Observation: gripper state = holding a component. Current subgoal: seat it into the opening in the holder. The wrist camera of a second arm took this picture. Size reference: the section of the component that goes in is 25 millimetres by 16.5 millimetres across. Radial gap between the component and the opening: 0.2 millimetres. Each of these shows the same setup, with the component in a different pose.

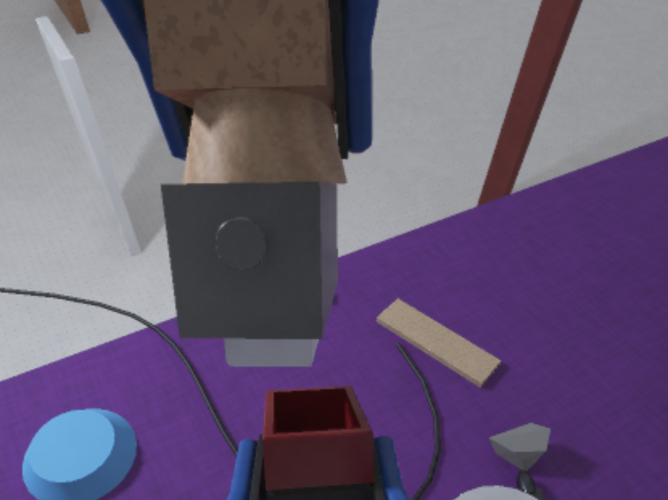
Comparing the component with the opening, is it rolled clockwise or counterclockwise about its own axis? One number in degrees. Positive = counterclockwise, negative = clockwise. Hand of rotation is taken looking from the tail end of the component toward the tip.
-9

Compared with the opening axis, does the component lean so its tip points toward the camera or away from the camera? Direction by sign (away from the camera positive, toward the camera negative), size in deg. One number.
4
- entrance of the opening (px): (313, 408)
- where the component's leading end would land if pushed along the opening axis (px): (282, 404)

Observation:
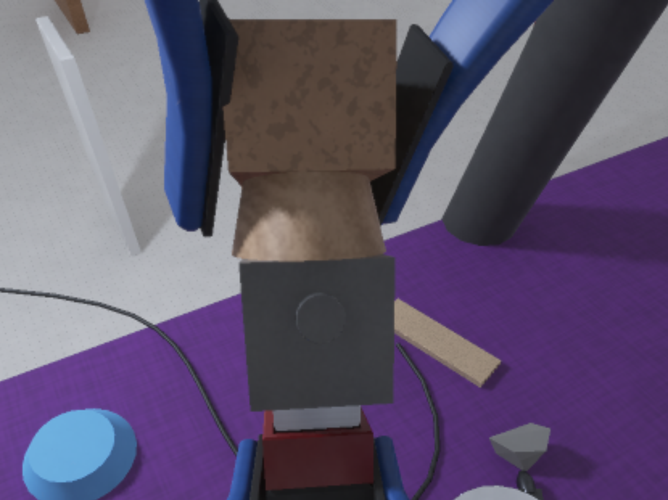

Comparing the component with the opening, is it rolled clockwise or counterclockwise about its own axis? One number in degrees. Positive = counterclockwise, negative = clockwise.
0

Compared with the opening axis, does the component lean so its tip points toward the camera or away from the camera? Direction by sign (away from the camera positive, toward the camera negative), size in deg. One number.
0
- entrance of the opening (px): (313, 408)
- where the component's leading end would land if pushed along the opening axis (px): (313, 408)

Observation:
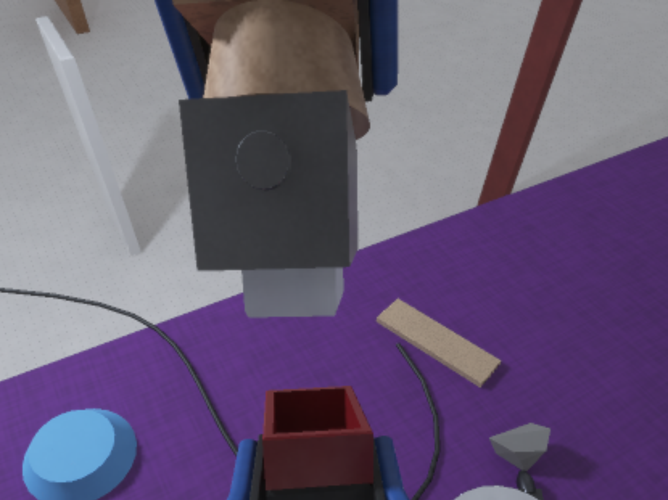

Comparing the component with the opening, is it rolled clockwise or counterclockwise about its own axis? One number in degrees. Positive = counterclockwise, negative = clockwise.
-10

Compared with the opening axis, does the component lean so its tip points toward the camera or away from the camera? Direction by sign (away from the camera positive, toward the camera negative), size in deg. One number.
0
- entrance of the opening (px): (313, 408)
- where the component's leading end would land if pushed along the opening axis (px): (304, 407)
